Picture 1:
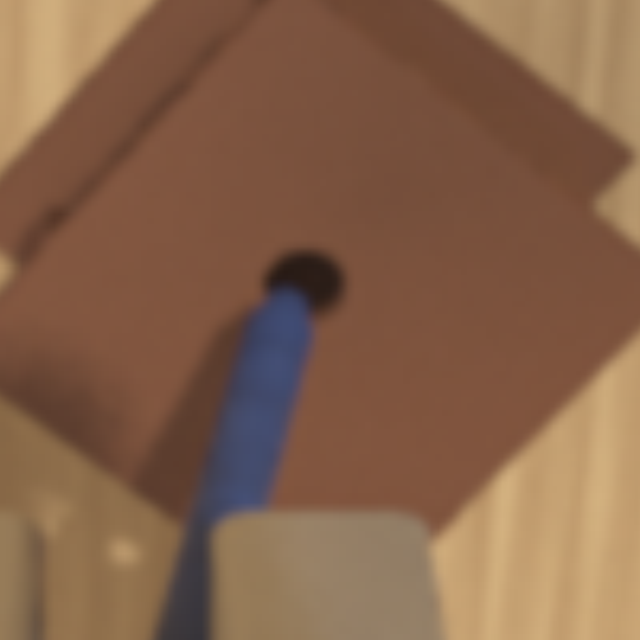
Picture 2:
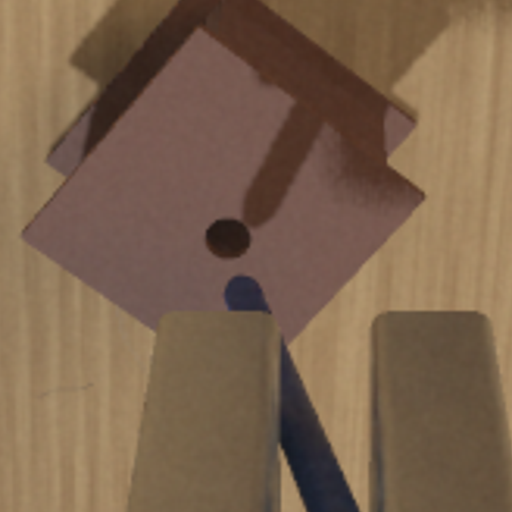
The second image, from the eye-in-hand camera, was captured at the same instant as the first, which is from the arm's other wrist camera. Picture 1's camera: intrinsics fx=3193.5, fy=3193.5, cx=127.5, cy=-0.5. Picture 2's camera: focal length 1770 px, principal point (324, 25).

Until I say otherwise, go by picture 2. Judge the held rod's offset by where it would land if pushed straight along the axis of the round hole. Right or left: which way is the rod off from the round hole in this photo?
It's off to the right.

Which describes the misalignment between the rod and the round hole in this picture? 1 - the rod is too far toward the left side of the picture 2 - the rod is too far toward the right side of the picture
2

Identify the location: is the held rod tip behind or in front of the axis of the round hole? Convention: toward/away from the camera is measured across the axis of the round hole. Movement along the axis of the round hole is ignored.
Behind

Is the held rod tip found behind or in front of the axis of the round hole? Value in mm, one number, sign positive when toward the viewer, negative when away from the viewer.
-2

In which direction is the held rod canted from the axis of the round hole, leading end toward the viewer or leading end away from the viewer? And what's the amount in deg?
Away, 9 degrees

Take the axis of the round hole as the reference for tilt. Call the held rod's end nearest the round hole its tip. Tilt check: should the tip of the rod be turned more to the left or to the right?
right

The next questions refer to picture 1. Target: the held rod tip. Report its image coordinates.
(285, 308)

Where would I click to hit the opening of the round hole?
(304, 286)

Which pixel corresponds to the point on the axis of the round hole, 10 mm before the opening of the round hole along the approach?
(313, 365)

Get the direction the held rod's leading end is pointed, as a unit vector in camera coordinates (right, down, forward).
[0.20, -0.48, 0.85]

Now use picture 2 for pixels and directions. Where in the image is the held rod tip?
(239, 285)

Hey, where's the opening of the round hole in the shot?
(227, 238)

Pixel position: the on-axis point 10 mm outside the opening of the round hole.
(223, 284)

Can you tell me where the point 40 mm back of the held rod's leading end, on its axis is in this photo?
(310, 458)

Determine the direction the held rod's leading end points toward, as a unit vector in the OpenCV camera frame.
[-0.20, -0.23, 0.95]

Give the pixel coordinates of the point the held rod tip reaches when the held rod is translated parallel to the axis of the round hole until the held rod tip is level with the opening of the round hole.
(241, 254)

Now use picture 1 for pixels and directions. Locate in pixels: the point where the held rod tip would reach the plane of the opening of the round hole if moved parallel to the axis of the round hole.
(280, 257)
